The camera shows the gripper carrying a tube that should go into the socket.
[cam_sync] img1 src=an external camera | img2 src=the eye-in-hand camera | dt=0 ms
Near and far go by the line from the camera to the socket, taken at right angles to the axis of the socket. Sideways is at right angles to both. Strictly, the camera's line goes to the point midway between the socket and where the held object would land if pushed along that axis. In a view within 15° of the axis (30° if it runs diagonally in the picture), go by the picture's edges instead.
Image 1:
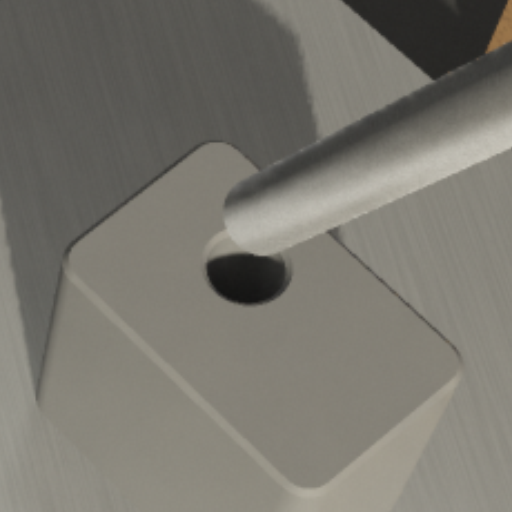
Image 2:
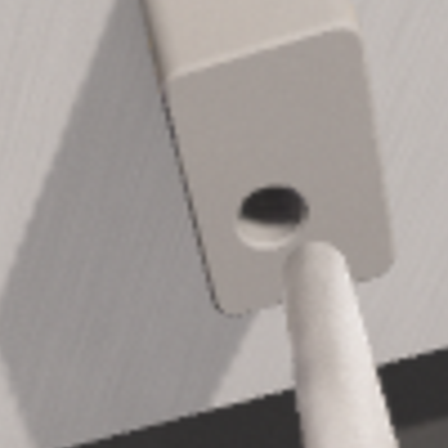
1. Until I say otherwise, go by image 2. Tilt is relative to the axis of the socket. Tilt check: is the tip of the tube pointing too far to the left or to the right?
right
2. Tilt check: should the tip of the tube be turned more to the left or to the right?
left
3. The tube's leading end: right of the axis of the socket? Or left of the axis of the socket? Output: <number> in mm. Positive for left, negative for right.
-3.4
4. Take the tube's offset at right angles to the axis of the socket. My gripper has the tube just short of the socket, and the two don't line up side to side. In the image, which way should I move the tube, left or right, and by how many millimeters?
Left, 3.4 mm
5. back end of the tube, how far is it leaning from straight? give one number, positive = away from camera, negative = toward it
-23.6°
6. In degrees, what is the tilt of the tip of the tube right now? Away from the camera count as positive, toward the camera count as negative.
+23.6°
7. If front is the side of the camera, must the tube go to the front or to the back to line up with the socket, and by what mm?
To the back, 1.3 mm.
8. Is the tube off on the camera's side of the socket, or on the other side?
the camera's side
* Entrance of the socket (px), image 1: (246, 265)
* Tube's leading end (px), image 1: (260, 216)
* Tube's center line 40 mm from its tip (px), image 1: (454, 122)
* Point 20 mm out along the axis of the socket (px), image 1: (275, 178)
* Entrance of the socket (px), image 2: (271, 217)
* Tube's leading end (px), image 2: (313, 274)
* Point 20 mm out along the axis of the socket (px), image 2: (295, 301)
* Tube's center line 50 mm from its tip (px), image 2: (336, 385)
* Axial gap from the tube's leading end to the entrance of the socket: 17.3 mm
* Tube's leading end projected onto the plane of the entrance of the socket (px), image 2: (292, 202)
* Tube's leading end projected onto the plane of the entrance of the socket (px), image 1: (235, 290)
